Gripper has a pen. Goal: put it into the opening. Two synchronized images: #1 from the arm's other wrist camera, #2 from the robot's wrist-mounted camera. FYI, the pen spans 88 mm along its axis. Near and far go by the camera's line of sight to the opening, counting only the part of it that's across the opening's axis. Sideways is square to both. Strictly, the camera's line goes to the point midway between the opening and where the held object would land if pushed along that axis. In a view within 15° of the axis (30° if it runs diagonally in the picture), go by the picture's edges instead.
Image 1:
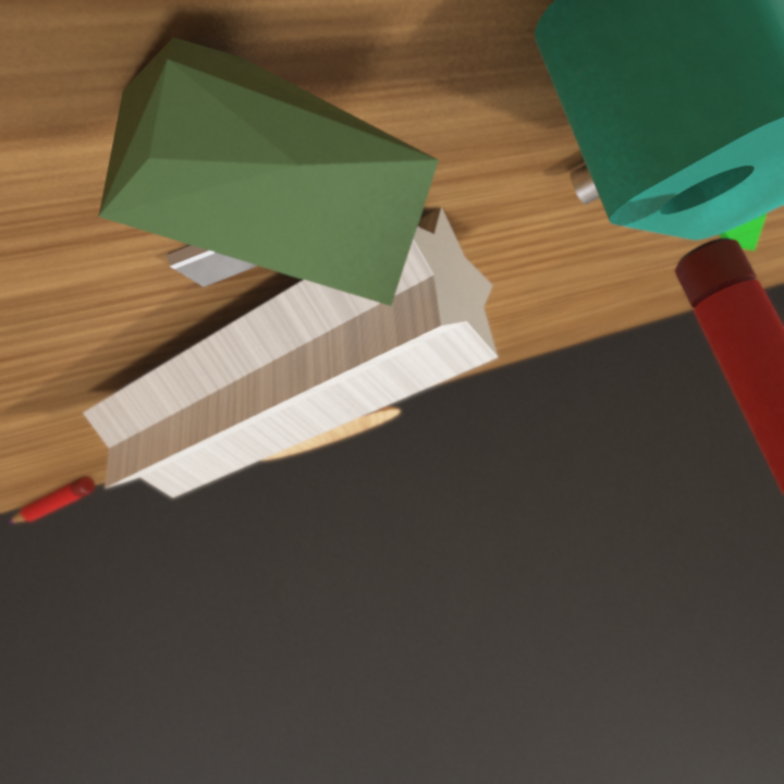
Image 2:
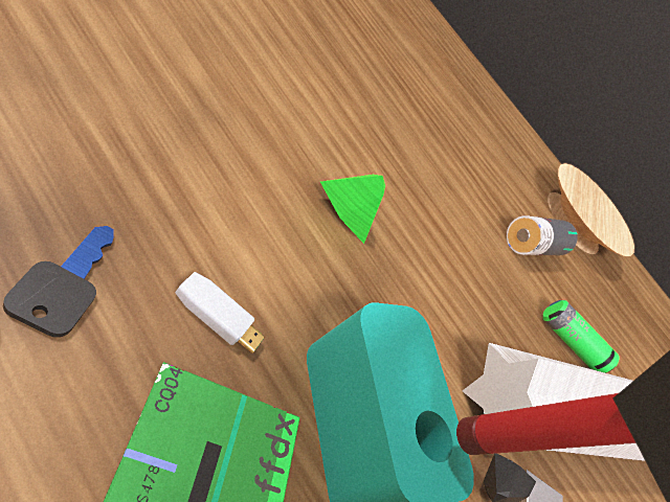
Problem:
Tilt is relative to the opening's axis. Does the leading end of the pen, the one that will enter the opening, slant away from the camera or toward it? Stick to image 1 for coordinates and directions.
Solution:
away
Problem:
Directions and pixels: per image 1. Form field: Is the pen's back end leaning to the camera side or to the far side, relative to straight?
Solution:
The back end leans 9.3° to the camera side.
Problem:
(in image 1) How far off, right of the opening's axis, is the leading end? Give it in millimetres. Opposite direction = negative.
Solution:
-4.0
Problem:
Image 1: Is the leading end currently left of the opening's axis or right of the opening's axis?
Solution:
left
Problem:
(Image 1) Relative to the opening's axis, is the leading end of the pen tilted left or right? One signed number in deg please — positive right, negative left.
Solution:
-3.4
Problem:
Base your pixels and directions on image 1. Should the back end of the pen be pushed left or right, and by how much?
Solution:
Left, 3.4°
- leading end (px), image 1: [703, 252]
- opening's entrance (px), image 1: [705, 191]
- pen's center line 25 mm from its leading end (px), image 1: [770, 385]
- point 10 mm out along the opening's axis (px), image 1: [728, 243]
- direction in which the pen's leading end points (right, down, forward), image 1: [-0.29, -0.91, 0.30]
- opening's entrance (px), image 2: [434, 435]
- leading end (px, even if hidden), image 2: [467, 436]
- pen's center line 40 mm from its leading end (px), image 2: [586, 422]
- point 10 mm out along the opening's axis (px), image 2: [456, 427]
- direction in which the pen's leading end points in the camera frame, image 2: [-0.50, 0.39, 0.78]
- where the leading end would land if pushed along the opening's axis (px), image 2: [444, 443]
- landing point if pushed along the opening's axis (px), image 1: [681, 200]
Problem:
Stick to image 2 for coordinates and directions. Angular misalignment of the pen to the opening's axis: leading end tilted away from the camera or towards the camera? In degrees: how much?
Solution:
away, 6.4°
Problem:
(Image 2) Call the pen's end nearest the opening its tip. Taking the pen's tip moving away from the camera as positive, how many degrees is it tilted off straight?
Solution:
6.4°
